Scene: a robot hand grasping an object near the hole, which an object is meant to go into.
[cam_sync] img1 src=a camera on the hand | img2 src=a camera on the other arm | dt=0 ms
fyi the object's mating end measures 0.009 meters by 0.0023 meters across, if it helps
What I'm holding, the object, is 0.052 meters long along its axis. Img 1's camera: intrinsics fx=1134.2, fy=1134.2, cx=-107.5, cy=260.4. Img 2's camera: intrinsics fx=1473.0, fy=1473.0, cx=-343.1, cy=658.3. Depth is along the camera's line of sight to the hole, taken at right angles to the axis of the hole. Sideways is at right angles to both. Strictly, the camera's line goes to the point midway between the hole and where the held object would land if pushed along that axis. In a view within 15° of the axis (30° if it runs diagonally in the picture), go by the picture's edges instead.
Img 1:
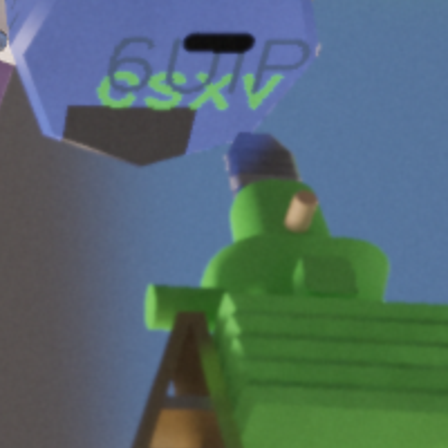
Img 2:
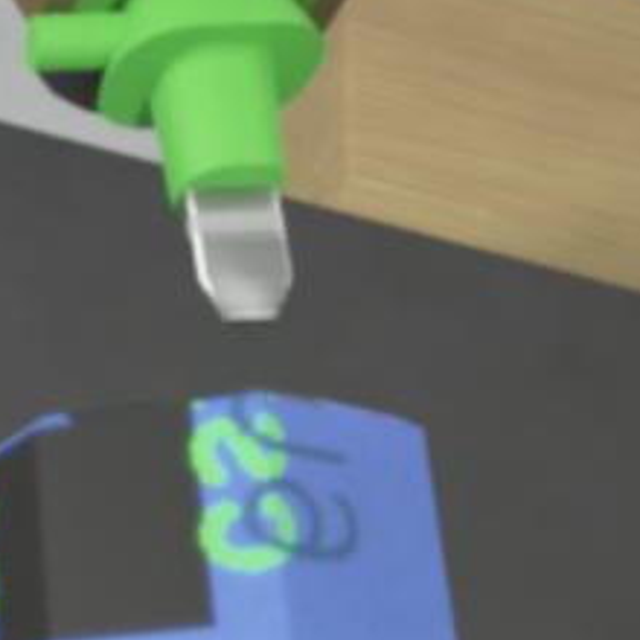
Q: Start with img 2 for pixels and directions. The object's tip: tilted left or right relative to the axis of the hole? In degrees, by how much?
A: 2° right
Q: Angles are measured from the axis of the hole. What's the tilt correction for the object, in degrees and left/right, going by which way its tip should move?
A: 2° left
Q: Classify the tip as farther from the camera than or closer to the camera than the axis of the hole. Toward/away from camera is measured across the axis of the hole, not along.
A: Closer
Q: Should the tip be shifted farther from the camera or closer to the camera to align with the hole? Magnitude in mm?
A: 2.3 mm farther
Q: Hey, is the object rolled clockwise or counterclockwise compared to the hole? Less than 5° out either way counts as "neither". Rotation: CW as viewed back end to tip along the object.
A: neither
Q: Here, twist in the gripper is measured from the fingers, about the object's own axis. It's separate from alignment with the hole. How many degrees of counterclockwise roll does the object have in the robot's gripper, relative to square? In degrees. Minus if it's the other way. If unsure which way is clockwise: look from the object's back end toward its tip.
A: 0
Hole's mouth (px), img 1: [218, 42]
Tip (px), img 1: [254, 136]
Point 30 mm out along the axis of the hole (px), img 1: [264, 185]
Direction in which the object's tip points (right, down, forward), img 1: [0.05, -0.72, 0.70]
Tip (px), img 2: [250, 321]
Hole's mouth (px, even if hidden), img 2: [226, 495]
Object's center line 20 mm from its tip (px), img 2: [219, 137]
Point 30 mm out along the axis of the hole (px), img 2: [194, 213]
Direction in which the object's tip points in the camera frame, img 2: [0.04, 0.96, -0.27]
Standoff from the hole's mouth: 16.1 mm
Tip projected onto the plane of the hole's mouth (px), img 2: [269, 480]
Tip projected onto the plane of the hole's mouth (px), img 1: [231, 64]
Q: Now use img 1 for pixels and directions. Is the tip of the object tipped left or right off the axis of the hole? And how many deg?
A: 2° right
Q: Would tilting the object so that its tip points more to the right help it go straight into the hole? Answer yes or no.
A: no
